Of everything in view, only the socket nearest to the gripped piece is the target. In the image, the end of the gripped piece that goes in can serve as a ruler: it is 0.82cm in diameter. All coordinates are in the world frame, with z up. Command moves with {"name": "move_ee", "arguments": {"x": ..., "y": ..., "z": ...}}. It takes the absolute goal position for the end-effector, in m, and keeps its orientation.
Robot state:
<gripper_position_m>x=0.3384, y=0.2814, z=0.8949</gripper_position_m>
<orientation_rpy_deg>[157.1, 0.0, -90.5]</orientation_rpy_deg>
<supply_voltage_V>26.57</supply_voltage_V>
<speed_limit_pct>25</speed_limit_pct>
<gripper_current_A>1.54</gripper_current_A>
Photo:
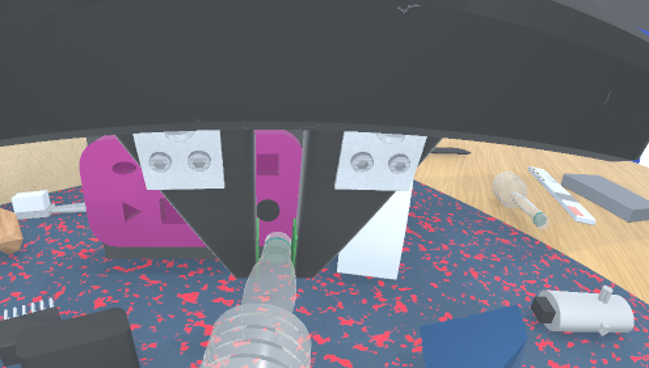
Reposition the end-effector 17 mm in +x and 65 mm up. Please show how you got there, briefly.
Now at x=0.3384, y=0.2814, z=0.8949
Move by x=0.0170, y=0.0000, z=0.0650
x: 0.3384 + 0.0170 = 0.3554
y: 0.2814 + 0.0000 = 0.2814
z: 0.8949 + 0.0650 = 0.9599
Answer: {"name": "move_ee", "arguments": {"x": 0.3554, "y": 0.2814, "z": 0.9599}}
